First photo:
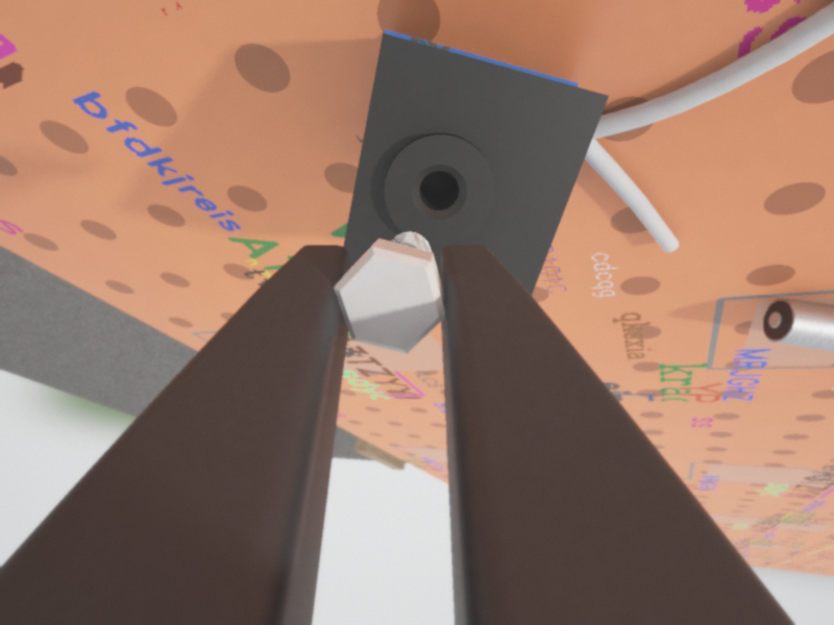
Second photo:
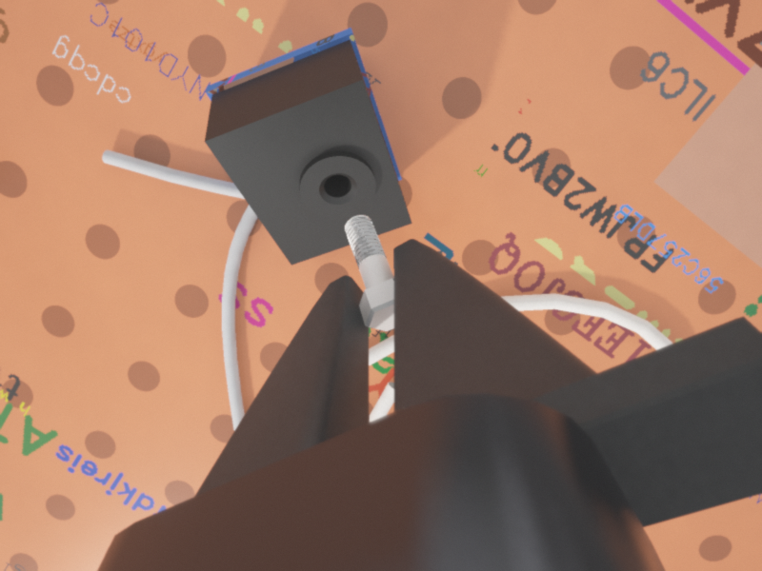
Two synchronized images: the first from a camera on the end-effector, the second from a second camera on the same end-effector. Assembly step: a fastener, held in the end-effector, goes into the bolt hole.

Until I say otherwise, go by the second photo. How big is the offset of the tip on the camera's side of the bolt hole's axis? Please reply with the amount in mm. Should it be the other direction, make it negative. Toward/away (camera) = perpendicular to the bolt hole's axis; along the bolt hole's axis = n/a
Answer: 6.7

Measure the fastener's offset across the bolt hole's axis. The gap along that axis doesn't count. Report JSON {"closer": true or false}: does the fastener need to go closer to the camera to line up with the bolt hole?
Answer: {"closer": false}

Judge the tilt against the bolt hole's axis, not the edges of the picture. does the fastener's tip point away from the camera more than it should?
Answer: no

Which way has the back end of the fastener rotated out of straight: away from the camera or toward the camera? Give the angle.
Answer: Away from the camera, 7°
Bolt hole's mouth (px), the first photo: [439, 192]
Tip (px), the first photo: [409, 252]
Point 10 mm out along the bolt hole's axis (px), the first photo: [441, 204]
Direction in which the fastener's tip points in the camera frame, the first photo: [0.06, -0.31, 0.95]
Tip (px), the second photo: [357, 224]
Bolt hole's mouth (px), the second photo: [338, 189]
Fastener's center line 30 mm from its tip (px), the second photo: [391, 312]
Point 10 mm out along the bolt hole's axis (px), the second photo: [341, 208]
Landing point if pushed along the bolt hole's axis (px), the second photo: [346, 170]
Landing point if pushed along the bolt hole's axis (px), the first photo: [411, 212]
